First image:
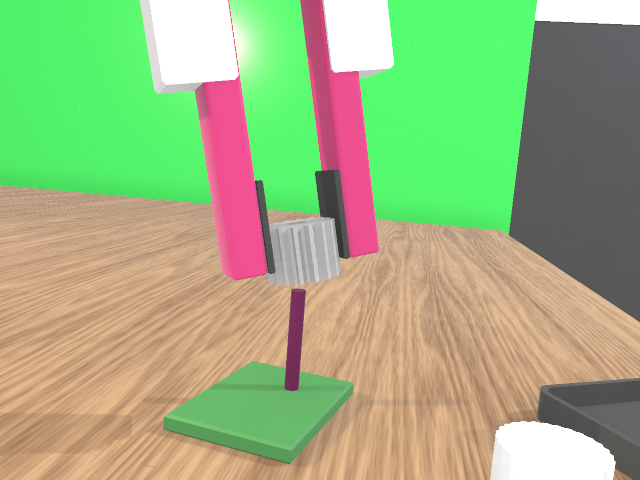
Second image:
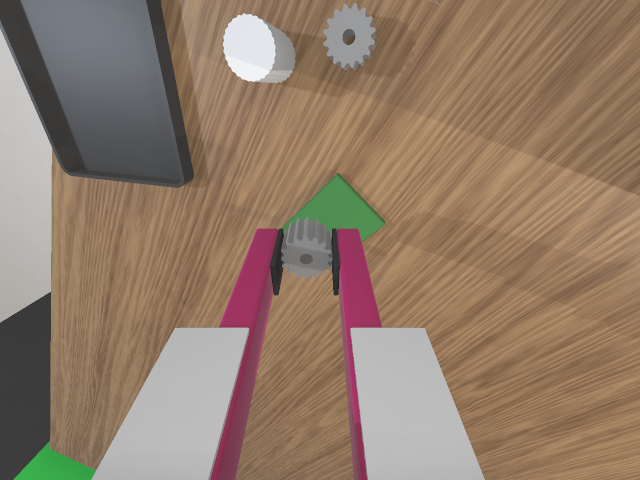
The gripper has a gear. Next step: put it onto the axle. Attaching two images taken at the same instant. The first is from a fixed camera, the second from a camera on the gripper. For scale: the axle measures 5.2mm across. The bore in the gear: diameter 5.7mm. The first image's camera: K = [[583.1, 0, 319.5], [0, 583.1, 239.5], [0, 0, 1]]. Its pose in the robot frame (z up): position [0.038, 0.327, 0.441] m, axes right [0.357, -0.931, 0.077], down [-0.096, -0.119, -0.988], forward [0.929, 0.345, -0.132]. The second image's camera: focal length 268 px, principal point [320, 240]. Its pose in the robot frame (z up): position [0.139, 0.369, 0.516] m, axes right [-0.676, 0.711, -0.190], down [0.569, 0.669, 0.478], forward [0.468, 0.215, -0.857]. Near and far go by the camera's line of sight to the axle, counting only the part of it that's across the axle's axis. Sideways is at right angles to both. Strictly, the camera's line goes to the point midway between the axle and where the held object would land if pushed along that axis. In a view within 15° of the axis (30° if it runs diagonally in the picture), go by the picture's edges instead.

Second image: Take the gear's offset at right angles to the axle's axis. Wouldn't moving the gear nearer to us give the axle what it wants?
No

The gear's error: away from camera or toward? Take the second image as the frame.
Toward the camera.

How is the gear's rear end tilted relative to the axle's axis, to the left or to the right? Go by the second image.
Right

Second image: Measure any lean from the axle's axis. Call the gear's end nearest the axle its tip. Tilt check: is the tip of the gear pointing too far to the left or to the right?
left

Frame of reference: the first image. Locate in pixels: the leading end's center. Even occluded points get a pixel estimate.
[304, 276]

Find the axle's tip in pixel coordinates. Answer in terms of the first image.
[298, 290]

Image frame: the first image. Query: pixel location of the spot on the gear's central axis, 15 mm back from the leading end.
[297, 229]

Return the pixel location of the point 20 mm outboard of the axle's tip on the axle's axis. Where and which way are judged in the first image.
[302, 234]

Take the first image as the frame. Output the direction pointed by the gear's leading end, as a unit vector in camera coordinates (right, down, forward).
[0.13, 0.98, 0.14]

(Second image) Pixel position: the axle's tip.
[299, 264]

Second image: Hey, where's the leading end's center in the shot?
[307, 237]

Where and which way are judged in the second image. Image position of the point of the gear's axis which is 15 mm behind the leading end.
[306, 256]

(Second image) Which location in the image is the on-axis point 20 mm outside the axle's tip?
[289, 286]

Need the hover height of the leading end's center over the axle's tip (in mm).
9.9 mm

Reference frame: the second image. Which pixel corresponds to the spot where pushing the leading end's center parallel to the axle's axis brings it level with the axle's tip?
[312, 228]

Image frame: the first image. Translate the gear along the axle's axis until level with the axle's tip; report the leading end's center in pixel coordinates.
[301, 307]
